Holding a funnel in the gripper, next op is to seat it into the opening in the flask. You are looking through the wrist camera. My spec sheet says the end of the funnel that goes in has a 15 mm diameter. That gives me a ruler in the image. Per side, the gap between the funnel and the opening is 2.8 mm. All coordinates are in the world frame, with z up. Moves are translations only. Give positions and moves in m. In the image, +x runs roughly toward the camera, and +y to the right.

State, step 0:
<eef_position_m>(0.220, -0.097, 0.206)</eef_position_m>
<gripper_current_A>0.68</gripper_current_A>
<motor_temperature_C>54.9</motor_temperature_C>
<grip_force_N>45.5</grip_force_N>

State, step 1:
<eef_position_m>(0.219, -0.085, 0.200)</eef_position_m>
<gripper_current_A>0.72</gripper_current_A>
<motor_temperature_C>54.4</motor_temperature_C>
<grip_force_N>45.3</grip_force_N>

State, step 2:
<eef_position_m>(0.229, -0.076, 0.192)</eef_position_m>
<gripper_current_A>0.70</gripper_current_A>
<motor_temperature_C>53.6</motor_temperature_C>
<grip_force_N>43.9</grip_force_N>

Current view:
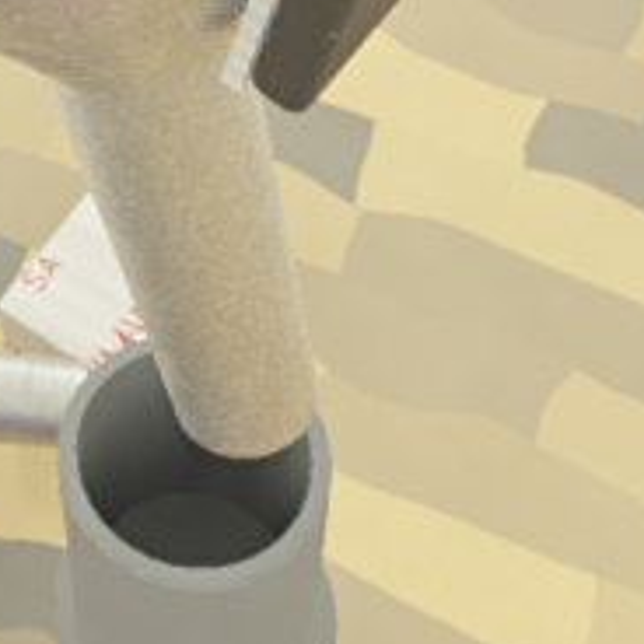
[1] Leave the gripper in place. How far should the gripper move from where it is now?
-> (0.000, 0.000, 0.000)

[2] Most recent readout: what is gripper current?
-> 0.70 A

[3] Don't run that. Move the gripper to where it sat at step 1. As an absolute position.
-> (0.219, -0.085, 0.200)

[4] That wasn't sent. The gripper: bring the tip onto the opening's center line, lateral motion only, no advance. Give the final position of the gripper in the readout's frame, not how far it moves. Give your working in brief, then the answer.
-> Now at (0.229, -0.076, 0.192)
Move by (-0.001, -0.004, 0.000)
x: 0.229 - 0.001 = 0.228
y: -0.076 - 0.004 = -0.080
z: 0.192 + 0.000 = 0.192
Final answer: (0.228, -0.080, 0.192)
